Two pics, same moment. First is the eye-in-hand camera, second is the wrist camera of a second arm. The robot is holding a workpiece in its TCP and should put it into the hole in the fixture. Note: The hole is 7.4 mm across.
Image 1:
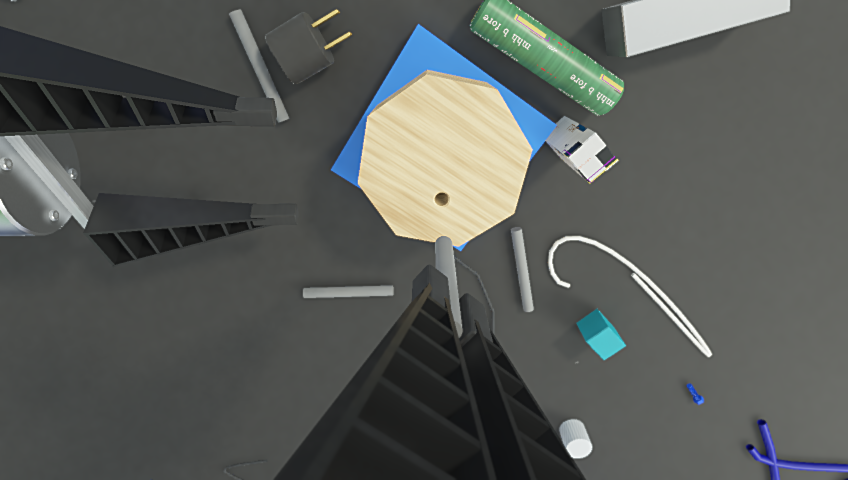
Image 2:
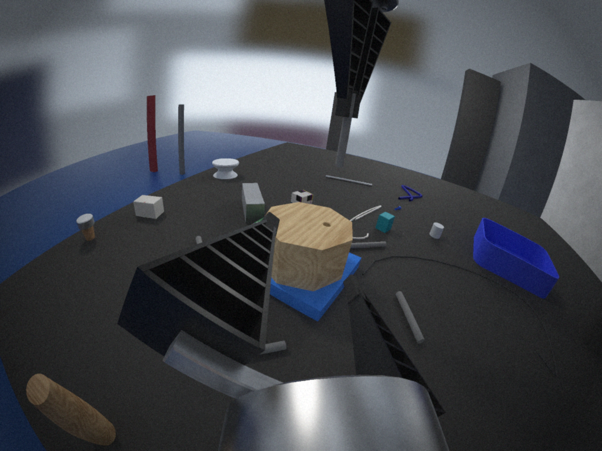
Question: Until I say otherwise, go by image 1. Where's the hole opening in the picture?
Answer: (441,199)
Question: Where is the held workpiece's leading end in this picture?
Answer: (443,243)
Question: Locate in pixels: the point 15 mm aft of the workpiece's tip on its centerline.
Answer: (444,259)
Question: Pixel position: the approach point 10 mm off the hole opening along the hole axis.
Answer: (442,205)
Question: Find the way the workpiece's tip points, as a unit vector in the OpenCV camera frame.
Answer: [0.01, -0.39, 0.92]
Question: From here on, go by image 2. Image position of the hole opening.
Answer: (327,224)
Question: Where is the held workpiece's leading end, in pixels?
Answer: (339,166)
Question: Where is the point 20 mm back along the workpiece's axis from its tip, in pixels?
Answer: (343,143)
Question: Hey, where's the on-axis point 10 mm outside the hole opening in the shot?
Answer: (329,214)
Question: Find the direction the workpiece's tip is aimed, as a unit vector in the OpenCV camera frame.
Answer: [-0.12, 0.87, 0.49]
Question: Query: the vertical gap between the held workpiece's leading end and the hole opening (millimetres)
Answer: 57.2
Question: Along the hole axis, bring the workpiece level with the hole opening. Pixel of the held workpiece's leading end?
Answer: (327,224)
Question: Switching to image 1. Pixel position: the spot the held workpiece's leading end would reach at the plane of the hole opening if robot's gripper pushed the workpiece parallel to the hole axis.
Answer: (440,200)
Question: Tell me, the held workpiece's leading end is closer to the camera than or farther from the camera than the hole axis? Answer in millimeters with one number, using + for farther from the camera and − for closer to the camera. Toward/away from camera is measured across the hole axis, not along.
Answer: +0.5
